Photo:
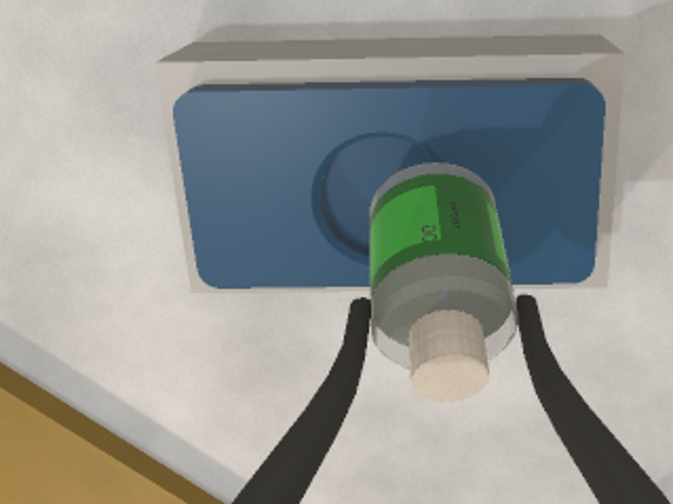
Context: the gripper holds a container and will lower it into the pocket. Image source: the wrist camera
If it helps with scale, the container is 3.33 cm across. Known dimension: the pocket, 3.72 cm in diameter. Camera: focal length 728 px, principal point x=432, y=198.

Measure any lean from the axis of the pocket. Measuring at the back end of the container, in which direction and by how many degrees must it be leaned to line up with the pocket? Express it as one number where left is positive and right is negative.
+7°
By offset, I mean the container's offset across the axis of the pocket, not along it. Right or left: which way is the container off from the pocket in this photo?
It's off to the right.
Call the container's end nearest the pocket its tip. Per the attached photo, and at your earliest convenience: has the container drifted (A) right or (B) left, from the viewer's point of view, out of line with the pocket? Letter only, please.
A
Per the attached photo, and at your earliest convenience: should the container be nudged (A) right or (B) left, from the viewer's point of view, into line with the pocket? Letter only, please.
B
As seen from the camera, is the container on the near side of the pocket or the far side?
near
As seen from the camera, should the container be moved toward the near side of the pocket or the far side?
far
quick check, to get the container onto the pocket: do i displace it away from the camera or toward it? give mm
away from the camera, 4.1 mm
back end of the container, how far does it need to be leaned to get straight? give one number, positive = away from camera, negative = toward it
-18°
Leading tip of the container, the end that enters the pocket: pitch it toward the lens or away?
Away
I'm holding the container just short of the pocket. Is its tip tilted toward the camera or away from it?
Toward the camera.
